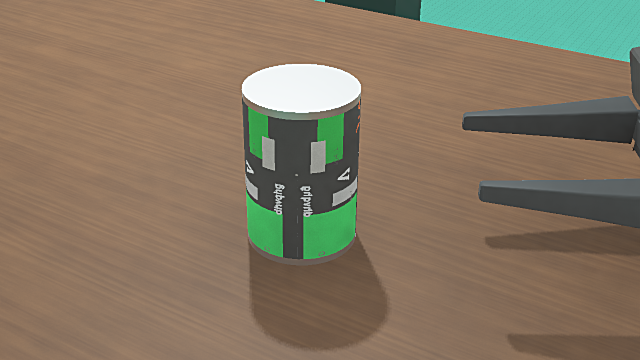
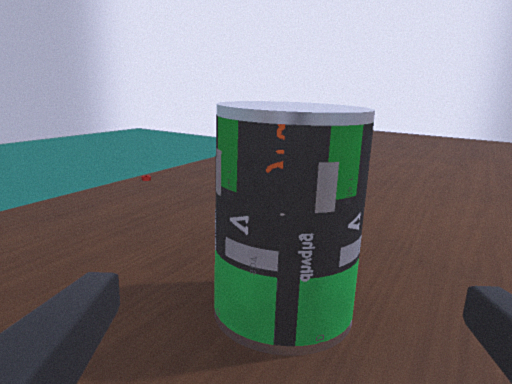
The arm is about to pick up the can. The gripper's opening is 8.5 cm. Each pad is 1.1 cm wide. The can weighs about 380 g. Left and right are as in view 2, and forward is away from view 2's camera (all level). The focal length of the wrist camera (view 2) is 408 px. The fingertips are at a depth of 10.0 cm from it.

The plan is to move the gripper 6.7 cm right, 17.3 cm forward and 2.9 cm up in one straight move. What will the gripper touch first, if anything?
The can

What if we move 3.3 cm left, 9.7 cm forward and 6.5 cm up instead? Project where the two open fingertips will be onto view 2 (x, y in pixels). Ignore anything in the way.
(106, 38) and (303, 46)

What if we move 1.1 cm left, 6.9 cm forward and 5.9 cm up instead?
(141, 52) and (370, 60)
